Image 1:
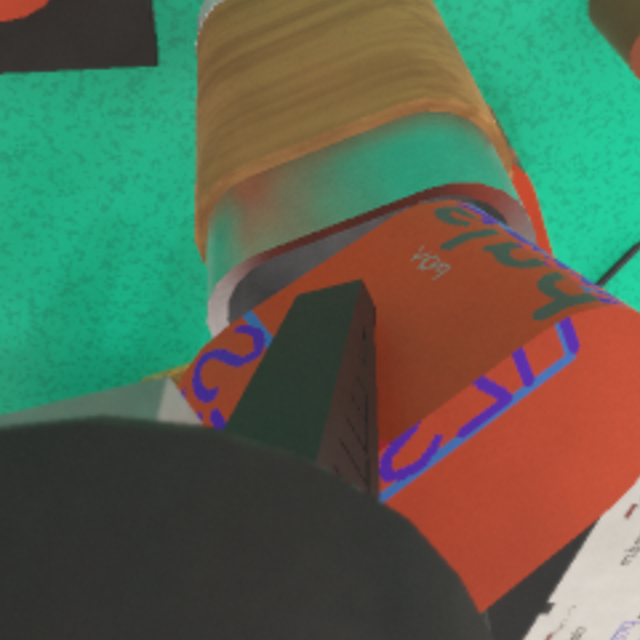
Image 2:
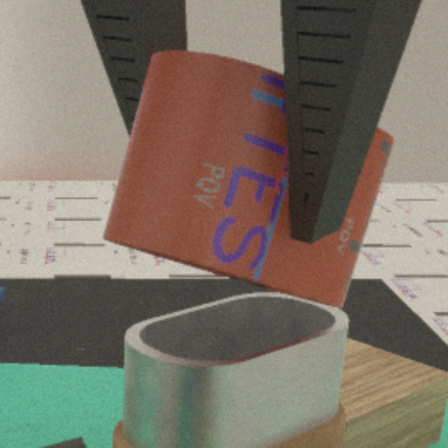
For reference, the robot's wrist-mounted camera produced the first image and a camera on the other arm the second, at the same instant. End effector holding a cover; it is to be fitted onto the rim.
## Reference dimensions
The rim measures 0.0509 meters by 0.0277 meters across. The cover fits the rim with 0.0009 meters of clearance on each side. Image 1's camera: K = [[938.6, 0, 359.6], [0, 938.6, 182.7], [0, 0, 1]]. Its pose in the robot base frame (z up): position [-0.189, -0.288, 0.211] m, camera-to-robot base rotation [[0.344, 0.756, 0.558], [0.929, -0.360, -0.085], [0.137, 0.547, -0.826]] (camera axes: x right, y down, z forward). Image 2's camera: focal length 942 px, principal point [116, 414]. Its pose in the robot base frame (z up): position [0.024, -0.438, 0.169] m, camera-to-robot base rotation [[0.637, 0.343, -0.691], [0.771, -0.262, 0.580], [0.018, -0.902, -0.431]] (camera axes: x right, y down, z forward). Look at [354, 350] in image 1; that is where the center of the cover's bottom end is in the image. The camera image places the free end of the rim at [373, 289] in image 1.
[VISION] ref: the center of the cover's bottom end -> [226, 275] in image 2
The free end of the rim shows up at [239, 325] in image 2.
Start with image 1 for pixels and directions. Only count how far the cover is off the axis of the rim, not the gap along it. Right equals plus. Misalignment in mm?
-4.6 mm

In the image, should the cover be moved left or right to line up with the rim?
Right

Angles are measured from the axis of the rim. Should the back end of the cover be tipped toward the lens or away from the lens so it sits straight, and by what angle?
Away from the lens, 7°

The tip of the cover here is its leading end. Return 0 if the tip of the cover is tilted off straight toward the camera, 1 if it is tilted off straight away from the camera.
1

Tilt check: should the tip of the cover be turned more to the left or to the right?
right
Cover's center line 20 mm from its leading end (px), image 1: [426, 429]
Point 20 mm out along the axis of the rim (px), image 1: [396, 385]
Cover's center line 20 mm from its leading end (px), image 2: [256, 173]
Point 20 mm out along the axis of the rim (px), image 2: [247, 227]
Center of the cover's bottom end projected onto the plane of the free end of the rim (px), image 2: [222, 330]
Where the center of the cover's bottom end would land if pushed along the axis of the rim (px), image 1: [344, 298]

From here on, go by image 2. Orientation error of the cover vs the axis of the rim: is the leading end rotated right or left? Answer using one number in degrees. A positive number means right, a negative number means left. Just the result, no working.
-12

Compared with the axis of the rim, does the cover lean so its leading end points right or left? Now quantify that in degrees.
12 deg left
